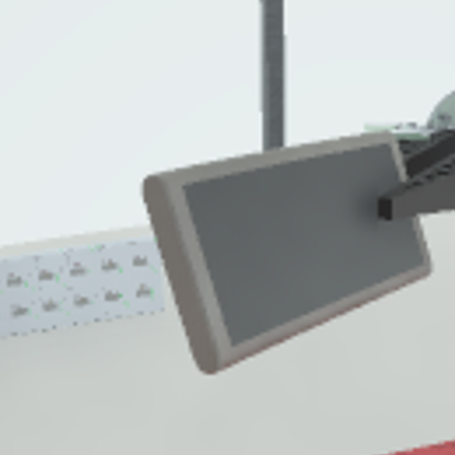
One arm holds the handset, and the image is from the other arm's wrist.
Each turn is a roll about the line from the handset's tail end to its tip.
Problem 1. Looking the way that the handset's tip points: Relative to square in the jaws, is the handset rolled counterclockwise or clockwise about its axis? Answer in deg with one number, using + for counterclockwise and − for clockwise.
-19
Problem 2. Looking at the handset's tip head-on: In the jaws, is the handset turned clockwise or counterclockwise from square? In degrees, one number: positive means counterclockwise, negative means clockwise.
19
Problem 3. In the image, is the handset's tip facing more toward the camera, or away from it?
Toward
